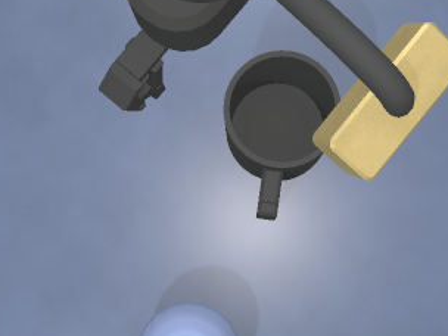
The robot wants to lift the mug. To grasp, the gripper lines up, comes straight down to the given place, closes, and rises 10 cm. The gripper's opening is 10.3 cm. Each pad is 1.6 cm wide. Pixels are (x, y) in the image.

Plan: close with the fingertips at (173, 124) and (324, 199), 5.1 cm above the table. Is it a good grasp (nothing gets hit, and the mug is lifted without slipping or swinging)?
Yes.
